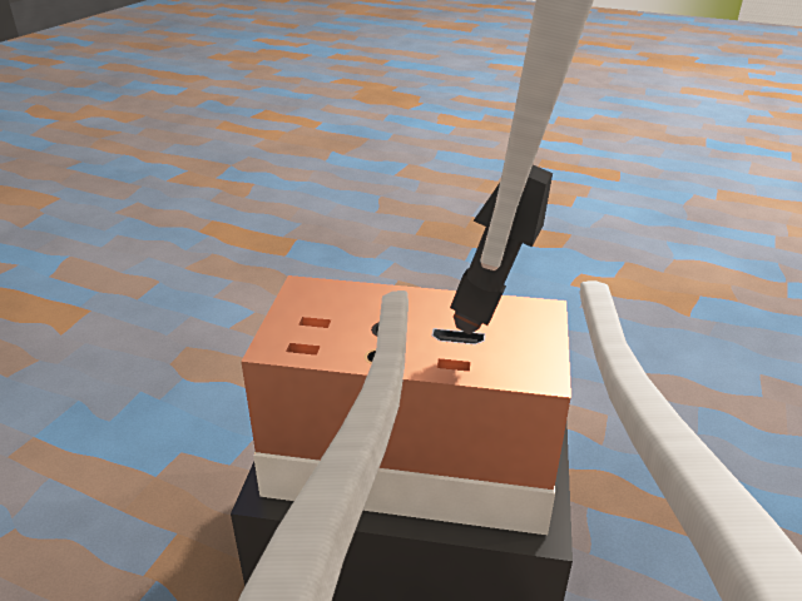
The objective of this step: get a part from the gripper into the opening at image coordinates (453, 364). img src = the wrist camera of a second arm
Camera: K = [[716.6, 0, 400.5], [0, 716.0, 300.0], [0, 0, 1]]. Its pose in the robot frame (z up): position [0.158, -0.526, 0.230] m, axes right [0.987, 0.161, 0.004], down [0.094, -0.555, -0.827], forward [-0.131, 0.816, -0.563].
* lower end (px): (463, 329)
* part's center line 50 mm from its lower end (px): (531, 171)
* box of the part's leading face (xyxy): [456, 325, 471, 334]
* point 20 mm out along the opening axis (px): (457, 305)
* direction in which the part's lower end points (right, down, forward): [-0.27, 0.78, 0.57]
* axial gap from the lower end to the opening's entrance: 7.6 mm
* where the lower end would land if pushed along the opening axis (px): (462, 351)
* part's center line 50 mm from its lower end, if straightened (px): (474, 161)
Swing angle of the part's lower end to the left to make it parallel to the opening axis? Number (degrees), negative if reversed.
-16
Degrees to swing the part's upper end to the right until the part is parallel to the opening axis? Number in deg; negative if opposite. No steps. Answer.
-16
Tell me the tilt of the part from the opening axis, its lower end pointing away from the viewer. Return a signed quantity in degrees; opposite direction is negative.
0
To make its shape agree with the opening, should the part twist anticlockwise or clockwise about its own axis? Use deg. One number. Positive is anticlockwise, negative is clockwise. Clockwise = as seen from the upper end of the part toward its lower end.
13
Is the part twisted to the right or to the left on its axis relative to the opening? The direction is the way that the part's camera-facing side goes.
left
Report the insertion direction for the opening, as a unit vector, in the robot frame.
[0.00, 0.00, -1.00]
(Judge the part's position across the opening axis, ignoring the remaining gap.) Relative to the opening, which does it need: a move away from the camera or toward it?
toward
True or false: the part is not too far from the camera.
False
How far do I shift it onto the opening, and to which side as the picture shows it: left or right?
2.1 mm to the left
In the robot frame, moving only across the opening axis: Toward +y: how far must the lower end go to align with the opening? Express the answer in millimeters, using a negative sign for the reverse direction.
-6.4
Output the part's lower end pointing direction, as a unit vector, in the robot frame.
[-0.27, -0.01, -0.96]
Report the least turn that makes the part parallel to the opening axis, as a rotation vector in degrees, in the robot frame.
[1, -16, 0]
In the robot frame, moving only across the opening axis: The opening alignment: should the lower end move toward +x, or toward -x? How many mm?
-x, 1.8 mm
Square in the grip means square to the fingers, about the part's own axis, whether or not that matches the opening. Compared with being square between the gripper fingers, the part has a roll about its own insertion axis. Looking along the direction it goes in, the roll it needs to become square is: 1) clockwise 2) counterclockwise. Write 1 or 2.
2
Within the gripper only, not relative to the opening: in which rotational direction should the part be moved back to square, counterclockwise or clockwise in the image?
Counterclockwise
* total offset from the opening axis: 6.6 mm
